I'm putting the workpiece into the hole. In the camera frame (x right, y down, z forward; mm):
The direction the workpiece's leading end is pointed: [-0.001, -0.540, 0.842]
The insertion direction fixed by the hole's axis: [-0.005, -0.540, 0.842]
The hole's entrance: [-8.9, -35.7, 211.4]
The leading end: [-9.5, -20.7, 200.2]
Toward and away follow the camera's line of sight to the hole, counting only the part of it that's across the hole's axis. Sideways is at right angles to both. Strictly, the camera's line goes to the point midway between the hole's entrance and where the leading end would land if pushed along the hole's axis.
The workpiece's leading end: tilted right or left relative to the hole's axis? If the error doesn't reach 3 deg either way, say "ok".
ok

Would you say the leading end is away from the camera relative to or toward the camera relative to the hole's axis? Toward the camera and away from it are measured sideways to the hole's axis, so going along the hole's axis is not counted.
away

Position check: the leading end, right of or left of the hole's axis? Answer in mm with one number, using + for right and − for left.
-0.1
